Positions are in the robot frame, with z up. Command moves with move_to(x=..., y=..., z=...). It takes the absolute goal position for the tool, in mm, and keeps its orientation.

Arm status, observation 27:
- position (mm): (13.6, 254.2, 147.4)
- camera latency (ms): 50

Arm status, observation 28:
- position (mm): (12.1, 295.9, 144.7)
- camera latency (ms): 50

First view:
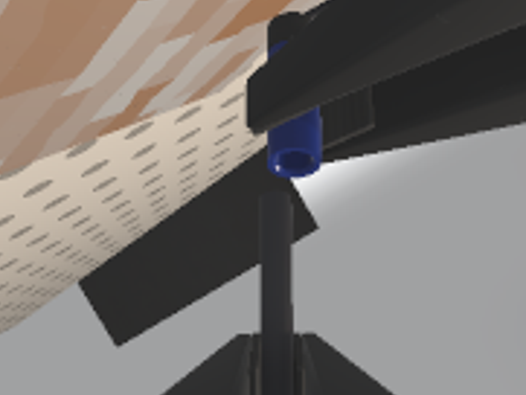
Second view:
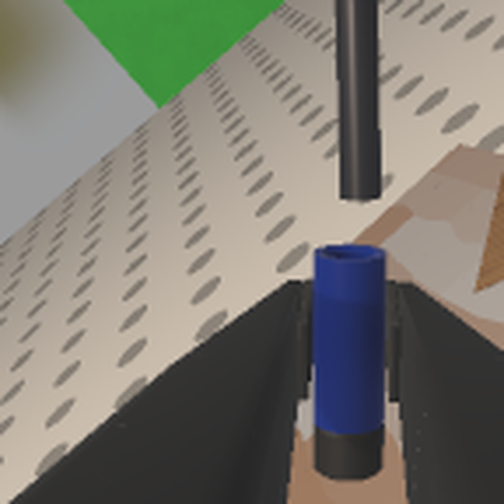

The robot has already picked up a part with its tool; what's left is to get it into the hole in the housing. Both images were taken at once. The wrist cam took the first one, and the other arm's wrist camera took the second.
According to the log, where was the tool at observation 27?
(13.6, 254.2, 147.4)
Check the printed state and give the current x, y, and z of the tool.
(12.1, 295.9, 144.7)
